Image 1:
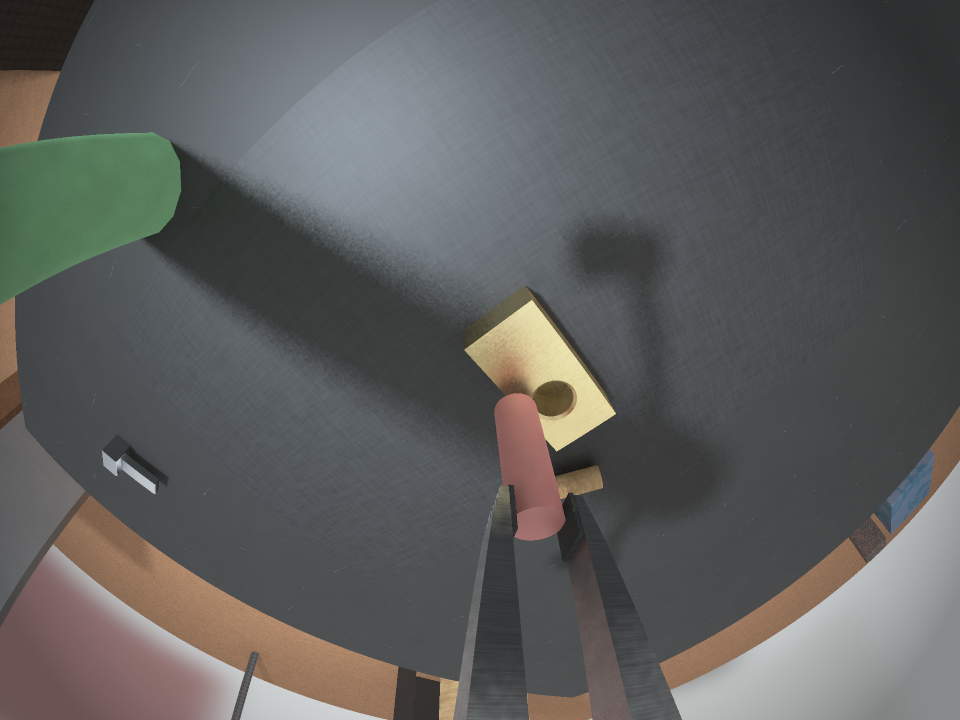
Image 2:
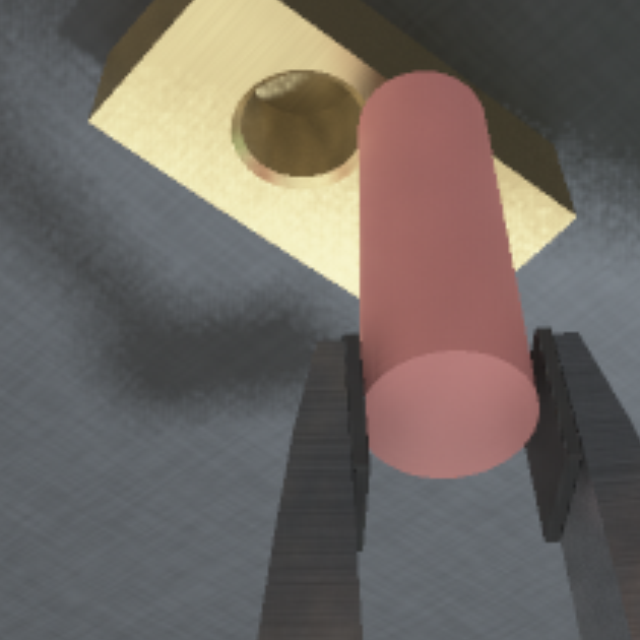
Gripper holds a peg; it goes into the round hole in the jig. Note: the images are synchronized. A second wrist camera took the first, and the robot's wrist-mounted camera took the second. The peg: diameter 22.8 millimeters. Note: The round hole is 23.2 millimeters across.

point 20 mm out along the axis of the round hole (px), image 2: (302, 194)
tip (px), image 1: (515, 410)
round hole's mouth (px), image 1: (553, 401)
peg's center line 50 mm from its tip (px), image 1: (528, 479)
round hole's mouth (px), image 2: (302, 131)
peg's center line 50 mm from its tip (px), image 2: (439, 300)
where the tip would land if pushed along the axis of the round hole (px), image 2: (418, 106)

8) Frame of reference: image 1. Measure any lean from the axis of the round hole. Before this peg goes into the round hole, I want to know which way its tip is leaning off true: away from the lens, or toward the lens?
Toward the lens

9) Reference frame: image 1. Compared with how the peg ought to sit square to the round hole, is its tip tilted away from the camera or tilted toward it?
Toward it
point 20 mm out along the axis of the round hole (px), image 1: (560, 422)
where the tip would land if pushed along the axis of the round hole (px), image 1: (514, 403)
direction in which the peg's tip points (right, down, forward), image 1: [-0.04, -0.50, 0.87]
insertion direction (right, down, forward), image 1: [-0.02, -0.45, 0.89]
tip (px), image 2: (422, 127)

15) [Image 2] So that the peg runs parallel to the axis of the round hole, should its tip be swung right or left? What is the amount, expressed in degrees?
left, 1.9°
